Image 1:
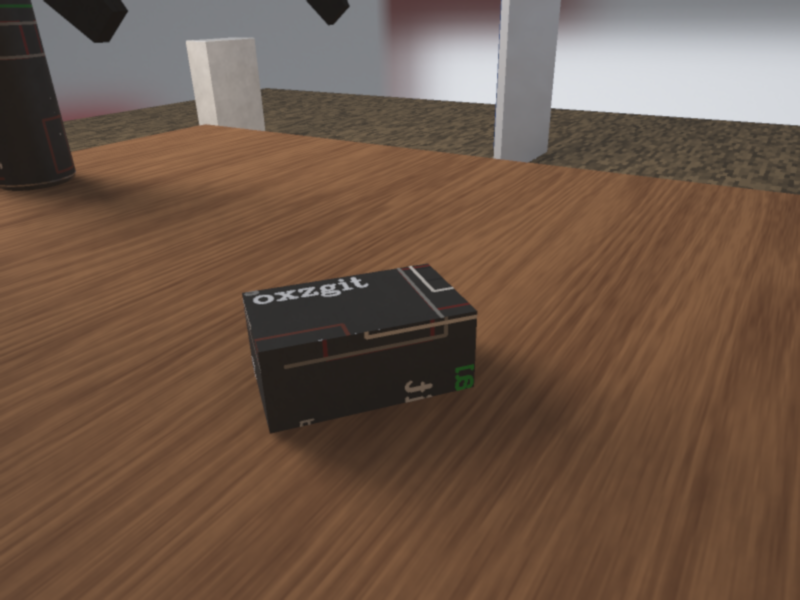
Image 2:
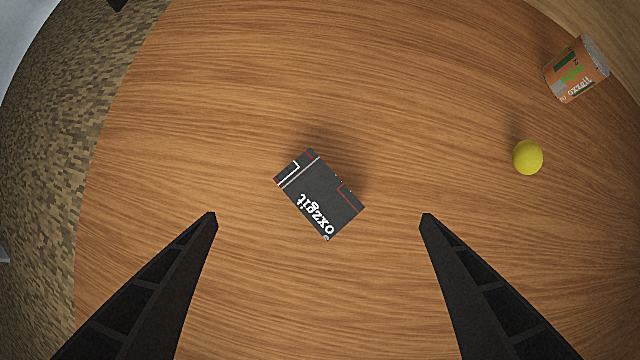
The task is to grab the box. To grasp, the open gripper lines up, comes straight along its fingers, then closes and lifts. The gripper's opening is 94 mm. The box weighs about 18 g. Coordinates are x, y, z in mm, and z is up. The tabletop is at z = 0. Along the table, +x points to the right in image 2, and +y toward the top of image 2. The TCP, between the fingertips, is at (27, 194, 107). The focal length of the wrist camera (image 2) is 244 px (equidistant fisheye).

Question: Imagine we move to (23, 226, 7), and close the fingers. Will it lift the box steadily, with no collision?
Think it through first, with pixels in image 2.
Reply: Open fingertips: (259, 188) and (367, 189)
Their height above the table: 7 mm
Way in: clear.
The fingers overlap it by 30 mm from their tips.
Width at the pads: 61 mm
Once gripped, the pads press on it about 5° from head-on.
Weight: about 18 g
Center of mass: (318, 195)
The pads can hold that.
Answer: Yes.

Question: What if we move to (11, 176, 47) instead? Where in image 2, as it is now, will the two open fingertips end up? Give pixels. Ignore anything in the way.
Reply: (229, 248) and (364, 251)

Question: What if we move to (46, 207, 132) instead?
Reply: (240, 183) and (483, 184)

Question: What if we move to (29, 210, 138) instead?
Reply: (192, 171) and (456, 173)

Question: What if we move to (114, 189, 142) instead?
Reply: (444, 232) and (584, 214)

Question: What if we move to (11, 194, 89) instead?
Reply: (203, 219) and (378, 223)

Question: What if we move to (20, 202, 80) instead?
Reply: (225, 208) and (389, 209)

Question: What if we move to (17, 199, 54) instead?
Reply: (234, 215) and (374, 216)
